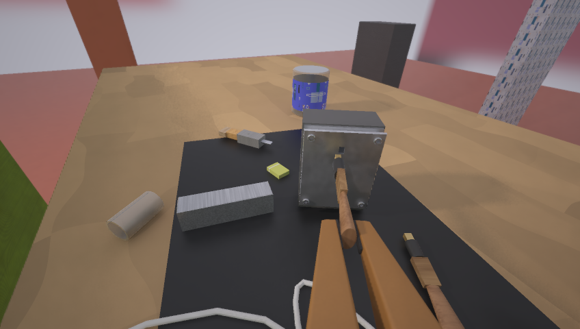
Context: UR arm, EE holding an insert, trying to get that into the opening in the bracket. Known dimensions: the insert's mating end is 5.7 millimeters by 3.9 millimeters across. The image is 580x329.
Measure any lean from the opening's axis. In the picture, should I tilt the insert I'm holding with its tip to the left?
Yes

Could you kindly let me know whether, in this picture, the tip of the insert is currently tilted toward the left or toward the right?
The tip is tilted toward the right.

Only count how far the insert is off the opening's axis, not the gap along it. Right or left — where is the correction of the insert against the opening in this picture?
Right

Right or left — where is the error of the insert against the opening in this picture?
Left

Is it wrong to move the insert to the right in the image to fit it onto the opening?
No
